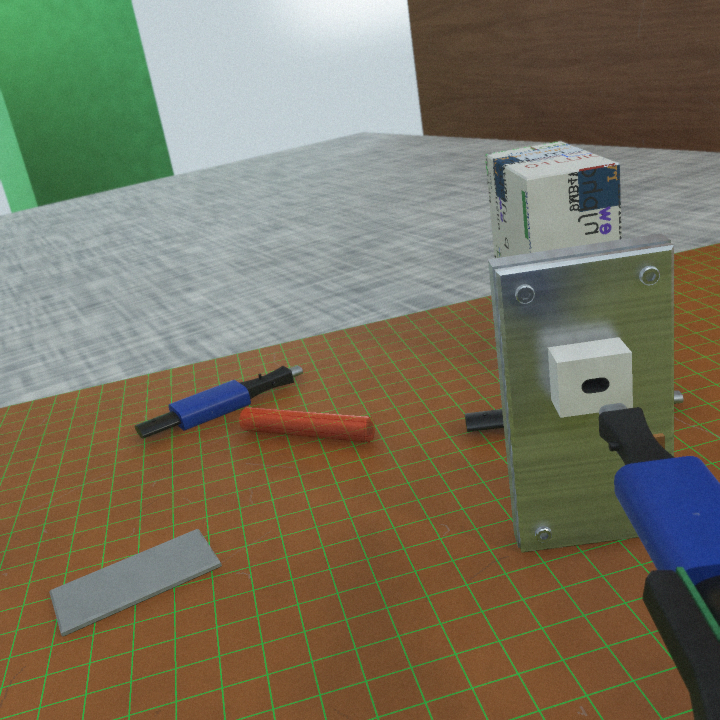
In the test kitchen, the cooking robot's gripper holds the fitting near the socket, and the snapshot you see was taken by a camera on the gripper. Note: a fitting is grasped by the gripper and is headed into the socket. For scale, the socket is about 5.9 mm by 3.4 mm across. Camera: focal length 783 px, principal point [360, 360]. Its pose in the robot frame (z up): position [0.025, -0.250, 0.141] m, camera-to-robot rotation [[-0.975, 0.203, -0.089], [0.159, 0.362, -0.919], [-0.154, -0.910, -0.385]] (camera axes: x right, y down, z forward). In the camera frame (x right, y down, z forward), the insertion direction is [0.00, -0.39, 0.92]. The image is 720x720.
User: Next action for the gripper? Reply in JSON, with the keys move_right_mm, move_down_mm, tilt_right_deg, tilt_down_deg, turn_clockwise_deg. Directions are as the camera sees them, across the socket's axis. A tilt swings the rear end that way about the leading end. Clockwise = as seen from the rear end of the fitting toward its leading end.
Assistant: {"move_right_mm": 0.0, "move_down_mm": 0.2, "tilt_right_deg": 0, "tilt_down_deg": 0, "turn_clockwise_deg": 0}
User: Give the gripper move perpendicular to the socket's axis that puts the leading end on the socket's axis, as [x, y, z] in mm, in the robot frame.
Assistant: [0.0, 0.0, -0.2]
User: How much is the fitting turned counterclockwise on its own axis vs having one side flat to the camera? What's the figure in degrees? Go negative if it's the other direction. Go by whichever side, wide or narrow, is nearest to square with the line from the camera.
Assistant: -27
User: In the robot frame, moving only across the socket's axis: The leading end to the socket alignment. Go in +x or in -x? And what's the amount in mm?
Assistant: 0.0 mm
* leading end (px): [612, 410]
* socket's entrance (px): [595, 385]
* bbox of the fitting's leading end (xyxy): [598, 402, 626, 417]
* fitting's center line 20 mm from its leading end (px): [647, 461]
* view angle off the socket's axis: 30°
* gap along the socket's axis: 12.0 mm
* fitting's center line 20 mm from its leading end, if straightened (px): [647, 461]
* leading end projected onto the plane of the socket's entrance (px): [595, 384]
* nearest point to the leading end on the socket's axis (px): [612, 411]
